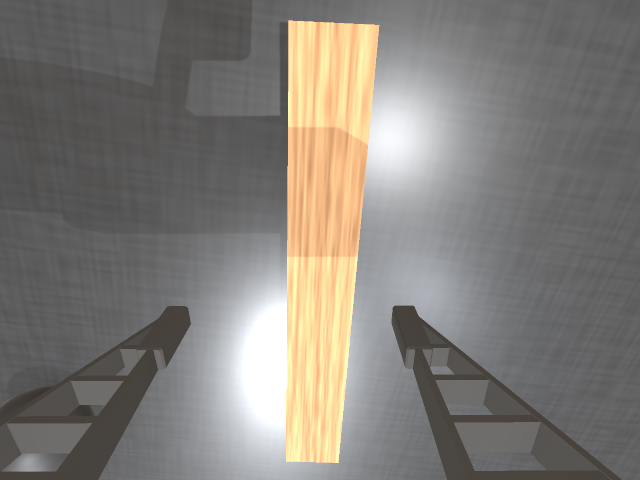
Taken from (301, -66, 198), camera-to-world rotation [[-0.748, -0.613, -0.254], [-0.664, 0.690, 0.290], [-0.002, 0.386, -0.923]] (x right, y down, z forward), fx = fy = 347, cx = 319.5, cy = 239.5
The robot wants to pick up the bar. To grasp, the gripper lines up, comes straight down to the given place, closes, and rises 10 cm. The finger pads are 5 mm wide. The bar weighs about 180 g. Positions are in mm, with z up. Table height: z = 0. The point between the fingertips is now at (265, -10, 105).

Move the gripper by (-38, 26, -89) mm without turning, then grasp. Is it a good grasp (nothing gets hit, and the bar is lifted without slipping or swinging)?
Yes

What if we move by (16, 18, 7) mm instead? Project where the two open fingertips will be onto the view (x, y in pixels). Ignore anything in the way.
(104, 336) and (316, 335)

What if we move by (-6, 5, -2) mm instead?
(197, 330) and (390, 329)

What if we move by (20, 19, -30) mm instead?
(148, 273) and (309, 272)

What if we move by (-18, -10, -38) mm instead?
(268, 272) and (420, 271)

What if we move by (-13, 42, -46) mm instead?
(198, 328) and (330, 328)

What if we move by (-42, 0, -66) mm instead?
(301, 287) and (423, 286)

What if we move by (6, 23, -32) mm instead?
(172, 298) and (326, 297)

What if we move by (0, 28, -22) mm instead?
(170, 327) and (330, 326)
